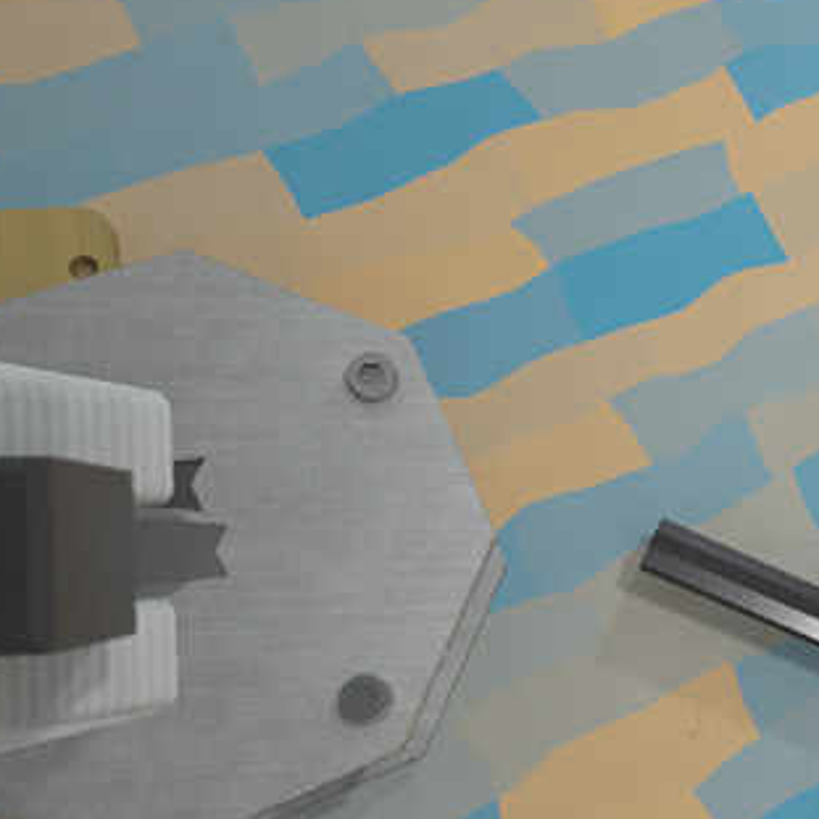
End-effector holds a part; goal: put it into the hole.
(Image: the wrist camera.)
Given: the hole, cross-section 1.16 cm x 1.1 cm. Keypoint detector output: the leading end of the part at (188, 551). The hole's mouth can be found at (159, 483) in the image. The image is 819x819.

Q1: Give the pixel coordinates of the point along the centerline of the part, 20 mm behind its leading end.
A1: (131, 552)
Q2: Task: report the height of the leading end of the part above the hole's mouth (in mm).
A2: 27.7
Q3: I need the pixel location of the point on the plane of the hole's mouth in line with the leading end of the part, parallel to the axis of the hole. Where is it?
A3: (254, 592)
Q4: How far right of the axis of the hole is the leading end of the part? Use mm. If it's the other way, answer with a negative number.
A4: 12.7
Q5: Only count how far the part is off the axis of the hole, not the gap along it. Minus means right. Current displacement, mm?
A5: -12.7 mm
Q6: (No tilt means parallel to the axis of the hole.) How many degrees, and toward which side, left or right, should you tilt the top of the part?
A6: 3 degrees, left
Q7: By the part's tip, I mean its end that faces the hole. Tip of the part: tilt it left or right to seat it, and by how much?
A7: Right by 3°
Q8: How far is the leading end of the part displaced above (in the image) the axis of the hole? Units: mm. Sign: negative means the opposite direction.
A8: -13.8
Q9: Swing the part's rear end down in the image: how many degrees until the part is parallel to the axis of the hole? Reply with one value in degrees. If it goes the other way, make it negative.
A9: -11
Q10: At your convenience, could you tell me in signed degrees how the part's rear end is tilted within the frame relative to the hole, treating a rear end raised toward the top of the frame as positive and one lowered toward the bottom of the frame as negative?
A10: -11°
